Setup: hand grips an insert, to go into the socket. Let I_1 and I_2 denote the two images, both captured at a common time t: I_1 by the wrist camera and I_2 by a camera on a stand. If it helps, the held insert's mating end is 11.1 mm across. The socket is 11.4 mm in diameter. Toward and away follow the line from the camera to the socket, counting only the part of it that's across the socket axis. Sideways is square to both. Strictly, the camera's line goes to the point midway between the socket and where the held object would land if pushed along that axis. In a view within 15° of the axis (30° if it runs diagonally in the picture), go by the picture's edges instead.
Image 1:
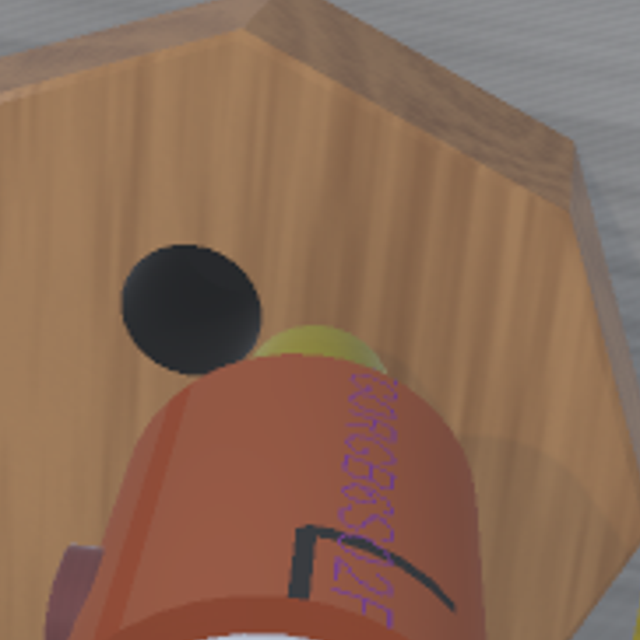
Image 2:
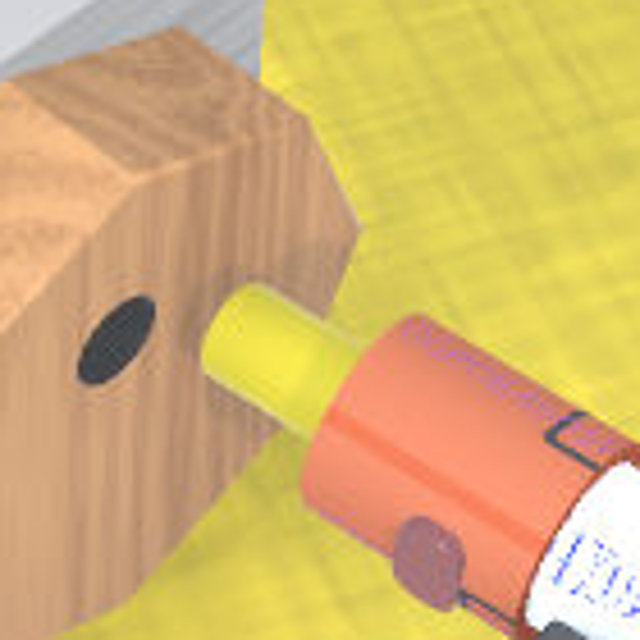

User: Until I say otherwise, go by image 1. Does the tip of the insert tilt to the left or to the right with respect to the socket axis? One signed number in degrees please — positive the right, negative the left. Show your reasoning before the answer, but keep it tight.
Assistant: Tip at [316, 388]
20 mm back along its center line: [297, 532]
If it were straight, that would be at [261, 527]
The difference has a component of 34.0 px to the right
At about 15.61 px/mm, that's 34.0 / 15.61 = 2.2 mm
Its tail end leans asin(2.2 / 20) = 6° that way, so its tip points to the left
Final answer: -6
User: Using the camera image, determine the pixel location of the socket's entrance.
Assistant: [191, 311]
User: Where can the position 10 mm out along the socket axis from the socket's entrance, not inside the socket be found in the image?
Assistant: [156, 365]
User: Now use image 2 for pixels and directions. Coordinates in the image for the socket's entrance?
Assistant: [116, 341]
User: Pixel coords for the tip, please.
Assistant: [231, 326]
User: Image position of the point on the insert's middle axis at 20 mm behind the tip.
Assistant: [387, 424]
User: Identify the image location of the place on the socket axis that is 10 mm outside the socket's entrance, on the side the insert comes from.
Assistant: [185, 396]
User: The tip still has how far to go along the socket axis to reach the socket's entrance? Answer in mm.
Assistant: 5.6 mm
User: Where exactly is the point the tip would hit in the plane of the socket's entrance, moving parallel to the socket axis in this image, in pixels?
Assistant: [192, 296]
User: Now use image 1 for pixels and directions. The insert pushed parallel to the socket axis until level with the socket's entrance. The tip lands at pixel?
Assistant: [328, 356]
